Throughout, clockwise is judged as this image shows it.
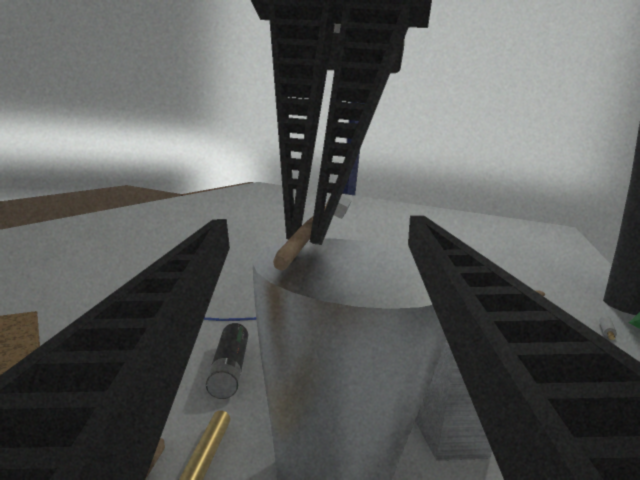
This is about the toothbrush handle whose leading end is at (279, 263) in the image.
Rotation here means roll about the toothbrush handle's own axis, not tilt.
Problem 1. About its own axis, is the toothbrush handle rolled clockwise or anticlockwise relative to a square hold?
Clockwise
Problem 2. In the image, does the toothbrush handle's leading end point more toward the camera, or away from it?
Toward
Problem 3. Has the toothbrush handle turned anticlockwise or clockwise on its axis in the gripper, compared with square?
Clockwise
